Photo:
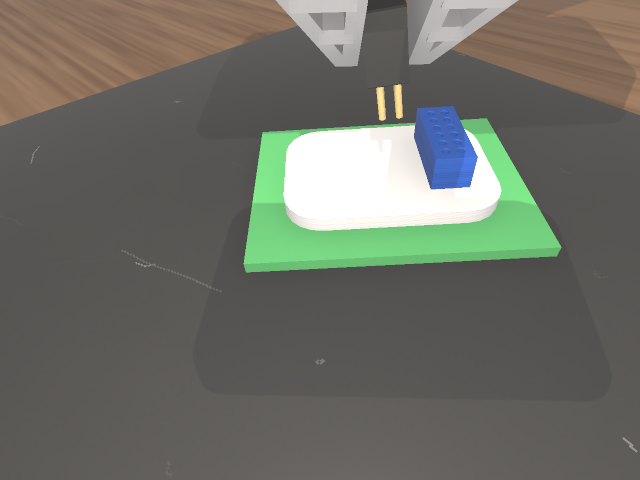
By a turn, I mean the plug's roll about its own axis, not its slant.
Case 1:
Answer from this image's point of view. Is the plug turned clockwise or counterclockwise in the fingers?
clockwise
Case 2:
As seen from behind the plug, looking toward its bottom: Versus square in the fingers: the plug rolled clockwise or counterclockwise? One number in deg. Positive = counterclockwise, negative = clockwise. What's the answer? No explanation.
-6
